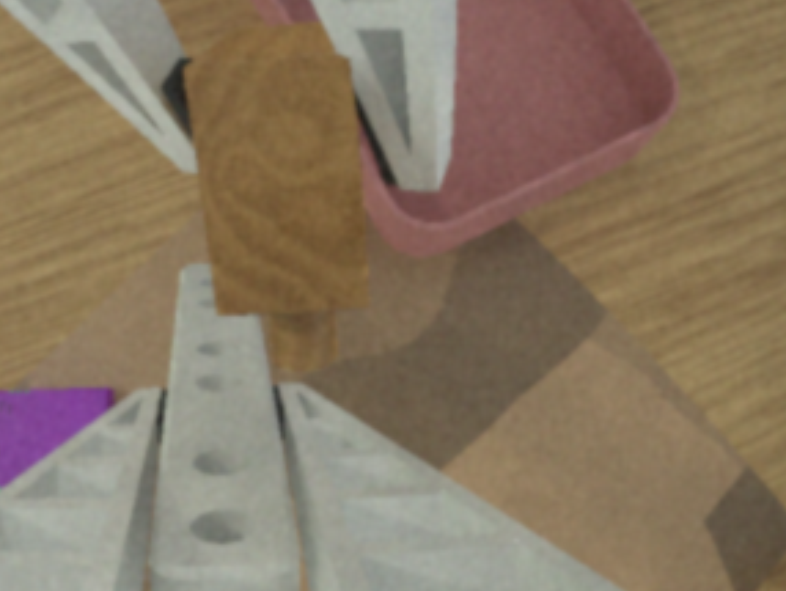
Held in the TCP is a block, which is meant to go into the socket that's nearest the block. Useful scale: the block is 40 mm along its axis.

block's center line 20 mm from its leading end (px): [296, 191]
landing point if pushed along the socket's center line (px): [307, 474]
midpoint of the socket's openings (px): [222, 492]
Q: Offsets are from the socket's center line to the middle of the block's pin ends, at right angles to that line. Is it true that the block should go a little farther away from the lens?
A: No
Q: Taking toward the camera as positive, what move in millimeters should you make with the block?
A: 5.2 mm
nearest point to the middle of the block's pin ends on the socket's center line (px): [217, 343]
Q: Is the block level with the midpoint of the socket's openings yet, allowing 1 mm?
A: no
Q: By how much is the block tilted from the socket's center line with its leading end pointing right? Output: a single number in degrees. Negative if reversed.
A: +4
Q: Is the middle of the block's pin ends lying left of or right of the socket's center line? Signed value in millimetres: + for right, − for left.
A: +12.6
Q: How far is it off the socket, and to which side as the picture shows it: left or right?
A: 12.6 mm to the right
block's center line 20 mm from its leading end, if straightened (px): [306, 187]
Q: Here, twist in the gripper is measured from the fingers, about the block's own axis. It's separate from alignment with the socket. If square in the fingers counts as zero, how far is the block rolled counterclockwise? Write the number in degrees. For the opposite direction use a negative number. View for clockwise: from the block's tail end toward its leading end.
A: +26
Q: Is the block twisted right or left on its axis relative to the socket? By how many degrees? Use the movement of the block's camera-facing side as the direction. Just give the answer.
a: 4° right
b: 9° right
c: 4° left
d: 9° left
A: d
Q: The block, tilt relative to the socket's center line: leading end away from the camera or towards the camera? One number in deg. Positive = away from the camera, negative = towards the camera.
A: +6
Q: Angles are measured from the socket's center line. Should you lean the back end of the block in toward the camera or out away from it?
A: away
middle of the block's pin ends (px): [308, 329]
